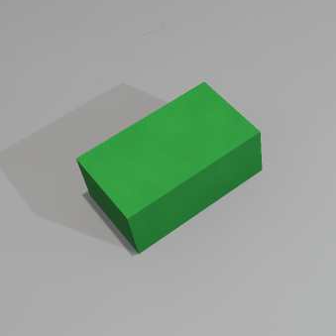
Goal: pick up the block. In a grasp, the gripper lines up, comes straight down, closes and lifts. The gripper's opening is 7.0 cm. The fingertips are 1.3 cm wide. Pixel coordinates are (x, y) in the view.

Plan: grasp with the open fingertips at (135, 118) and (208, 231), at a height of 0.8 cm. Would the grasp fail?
No
